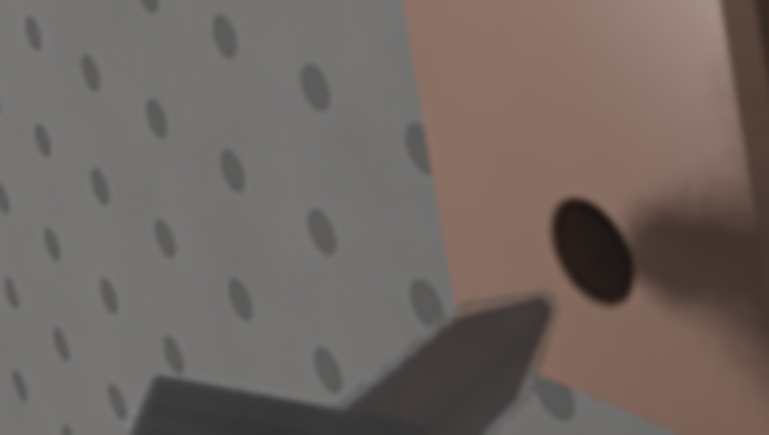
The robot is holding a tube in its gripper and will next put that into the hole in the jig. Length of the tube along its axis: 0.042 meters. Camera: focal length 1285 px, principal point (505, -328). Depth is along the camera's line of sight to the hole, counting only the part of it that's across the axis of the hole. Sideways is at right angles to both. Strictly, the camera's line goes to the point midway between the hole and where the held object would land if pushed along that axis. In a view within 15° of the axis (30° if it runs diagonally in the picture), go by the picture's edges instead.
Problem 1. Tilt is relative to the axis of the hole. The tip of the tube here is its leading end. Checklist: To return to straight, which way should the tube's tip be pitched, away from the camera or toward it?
The tip should be pitched 4° toward the camera.
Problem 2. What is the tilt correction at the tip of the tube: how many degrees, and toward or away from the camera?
4° toward the camera
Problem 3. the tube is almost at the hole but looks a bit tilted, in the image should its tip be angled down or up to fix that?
its tip should be angled down.
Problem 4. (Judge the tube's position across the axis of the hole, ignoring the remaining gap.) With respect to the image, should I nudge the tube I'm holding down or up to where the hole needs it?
up
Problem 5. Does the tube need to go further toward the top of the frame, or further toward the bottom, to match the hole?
Further toward the top
